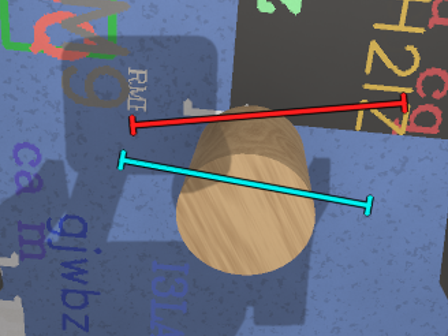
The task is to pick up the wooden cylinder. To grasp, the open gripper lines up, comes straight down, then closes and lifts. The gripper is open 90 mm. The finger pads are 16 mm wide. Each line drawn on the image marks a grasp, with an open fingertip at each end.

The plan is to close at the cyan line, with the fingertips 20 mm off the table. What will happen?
It's held firmly, and lifts cleanly.
